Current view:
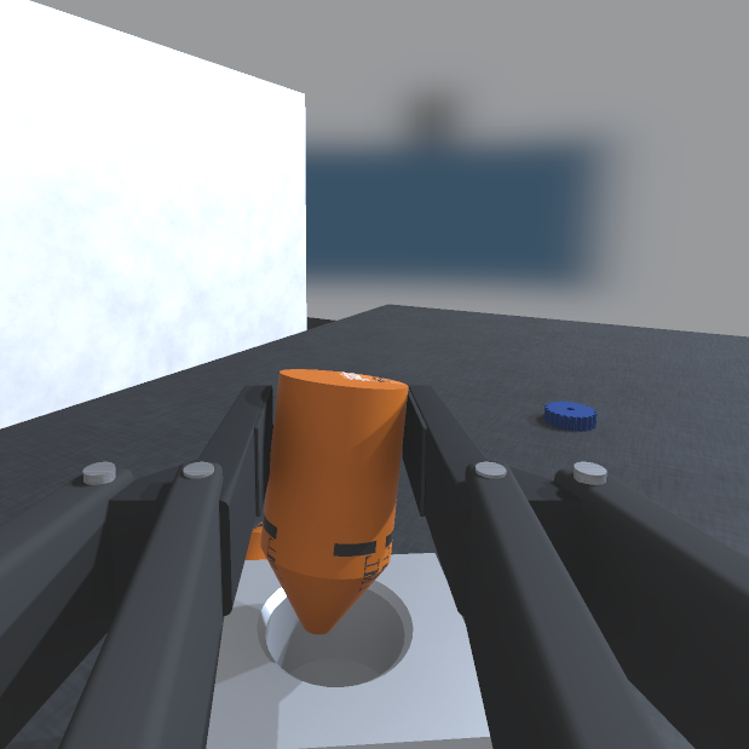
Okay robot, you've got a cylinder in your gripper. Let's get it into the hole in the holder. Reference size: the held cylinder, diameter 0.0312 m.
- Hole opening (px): (335,621)
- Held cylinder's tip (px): (316,626)
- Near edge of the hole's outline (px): (336,679)
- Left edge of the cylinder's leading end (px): (302,624)
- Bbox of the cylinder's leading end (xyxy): [302, 618, 330, 634]
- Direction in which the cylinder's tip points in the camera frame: [-0.11, 0.99, -0.03]
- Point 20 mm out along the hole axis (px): (335,547)
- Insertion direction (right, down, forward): [0.00, 0.99, 0.16]
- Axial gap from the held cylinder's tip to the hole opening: 3 mm
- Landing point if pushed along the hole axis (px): (316,637)
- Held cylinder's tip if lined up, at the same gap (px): (335,610)
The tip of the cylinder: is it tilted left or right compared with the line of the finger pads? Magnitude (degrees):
Left, 6 degrees
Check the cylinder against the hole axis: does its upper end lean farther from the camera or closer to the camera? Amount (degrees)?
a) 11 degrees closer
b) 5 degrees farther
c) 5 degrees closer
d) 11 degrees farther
d
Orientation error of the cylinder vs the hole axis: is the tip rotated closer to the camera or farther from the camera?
Closer
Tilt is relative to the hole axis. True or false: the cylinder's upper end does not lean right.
false
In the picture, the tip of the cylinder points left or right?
left
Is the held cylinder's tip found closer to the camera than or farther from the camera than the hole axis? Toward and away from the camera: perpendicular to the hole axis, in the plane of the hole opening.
Closer
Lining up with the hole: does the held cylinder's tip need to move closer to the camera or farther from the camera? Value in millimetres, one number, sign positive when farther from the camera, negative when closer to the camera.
+5
